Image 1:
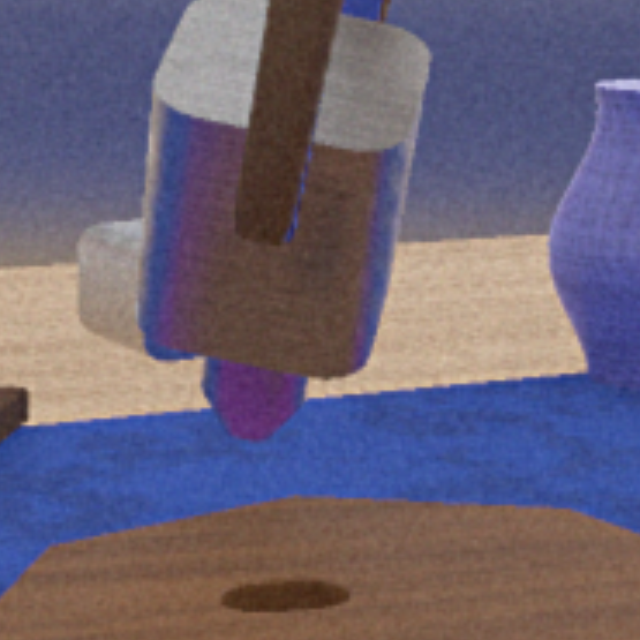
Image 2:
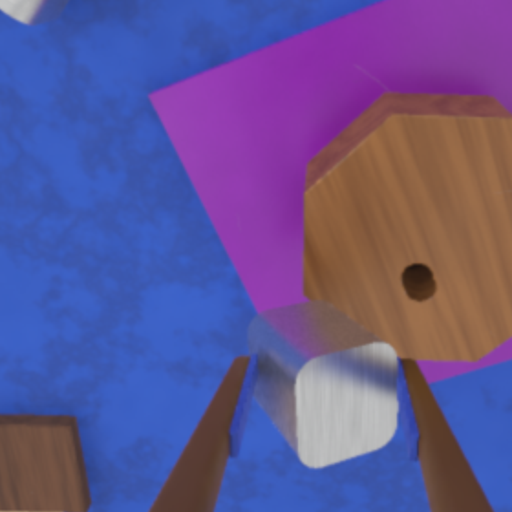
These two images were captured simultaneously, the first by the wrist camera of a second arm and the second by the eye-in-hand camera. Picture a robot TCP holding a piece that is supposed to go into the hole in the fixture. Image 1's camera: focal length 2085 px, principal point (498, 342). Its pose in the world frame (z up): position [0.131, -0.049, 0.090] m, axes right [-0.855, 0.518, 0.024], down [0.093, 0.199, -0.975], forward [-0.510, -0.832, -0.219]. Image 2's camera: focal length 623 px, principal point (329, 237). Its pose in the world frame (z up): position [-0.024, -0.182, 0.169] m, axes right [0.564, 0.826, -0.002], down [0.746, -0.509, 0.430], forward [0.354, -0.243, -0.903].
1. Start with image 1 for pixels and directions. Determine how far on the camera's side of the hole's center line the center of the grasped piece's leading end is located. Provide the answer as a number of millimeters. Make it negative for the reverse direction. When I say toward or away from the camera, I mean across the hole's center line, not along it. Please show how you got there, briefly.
Image 1: tip at (248, 427), hole at (284, 594)
Image 2: tip at (266, 325), hole at (419, 283)
Let g be the gap along the axis, d the offset away from image 1's camera, and s the offset to the right in image 1
s ≈ -3.5 mm
In image 1 it looks 17.8 mm out along the axis: 0.94 g + 0.33 d = 17.8
In image 2 it looks -40.8 mm across the axis (right is positive): -0.99 d + 0.12 s = -40.8
Solving: g = 4.6 mm, d = 40.8 mm
So: -40.8

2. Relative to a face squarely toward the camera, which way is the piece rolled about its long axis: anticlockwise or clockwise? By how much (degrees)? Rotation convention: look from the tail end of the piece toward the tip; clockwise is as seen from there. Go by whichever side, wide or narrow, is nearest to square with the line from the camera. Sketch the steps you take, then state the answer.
Across its tip, its midline runs from (222, 421) to (274, 432)
Square to the camera, that would run from (221, 423) to (274, 430)
So it's rolled about 7° clockwise
So: clockwise, 7°

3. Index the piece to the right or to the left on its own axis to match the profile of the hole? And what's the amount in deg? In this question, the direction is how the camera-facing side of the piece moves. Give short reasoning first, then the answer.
Across its tip, its midline runs from (222, 421) to (274, 432)
Matched to the hole, that would run from (221, 428) to (274, 425)
So it's rolled about 22° to the left
So: right, 22°

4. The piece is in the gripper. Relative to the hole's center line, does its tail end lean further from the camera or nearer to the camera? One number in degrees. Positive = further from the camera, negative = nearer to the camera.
-28
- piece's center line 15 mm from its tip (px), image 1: (262, 320)
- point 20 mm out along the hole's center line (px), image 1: (285, 375)
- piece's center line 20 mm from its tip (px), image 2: (297, 354)
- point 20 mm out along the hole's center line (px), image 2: (430, 326)
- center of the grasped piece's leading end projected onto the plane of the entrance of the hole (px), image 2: (268, 316)
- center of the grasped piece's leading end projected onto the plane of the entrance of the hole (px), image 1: (248, 467)

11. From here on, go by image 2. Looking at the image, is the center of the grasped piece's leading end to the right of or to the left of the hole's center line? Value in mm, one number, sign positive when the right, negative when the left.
-39.9

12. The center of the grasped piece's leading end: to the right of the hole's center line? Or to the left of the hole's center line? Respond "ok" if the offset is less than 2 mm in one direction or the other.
left
